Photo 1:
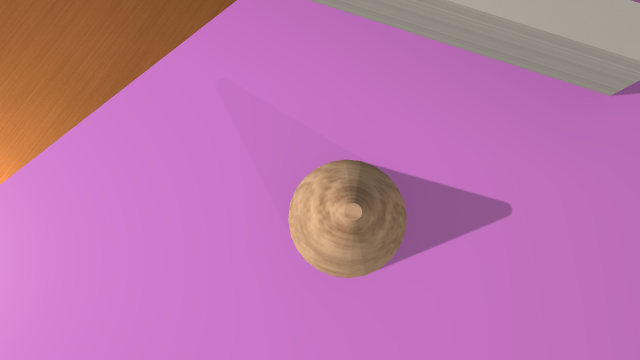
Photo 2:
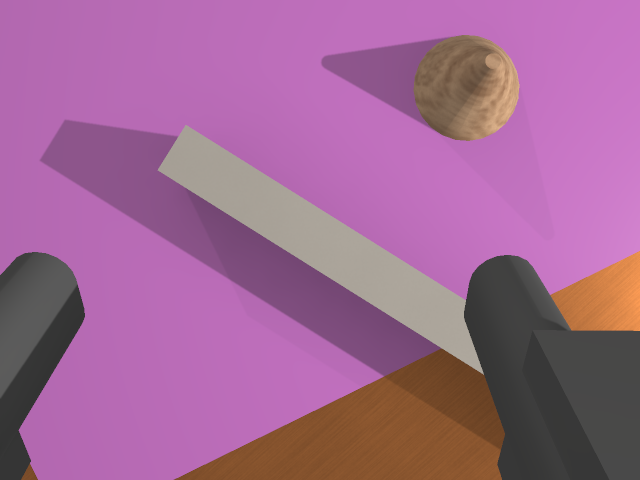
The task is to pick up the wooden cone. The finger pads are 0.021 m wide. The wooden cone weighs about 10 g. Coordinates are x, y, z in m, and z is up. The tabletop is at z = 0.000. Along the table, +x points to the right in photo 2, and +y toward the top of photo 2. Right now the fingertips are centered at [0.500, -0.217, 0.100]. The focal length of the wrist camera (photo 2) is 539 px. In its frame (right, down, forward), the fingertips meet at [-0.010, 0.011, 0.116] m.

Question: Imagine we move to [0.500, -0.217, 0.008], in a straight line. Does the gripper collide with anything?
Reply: Yes

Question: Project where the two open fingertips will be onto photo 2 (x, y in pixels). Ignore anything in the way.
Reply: [187, 265] and [401, 267]
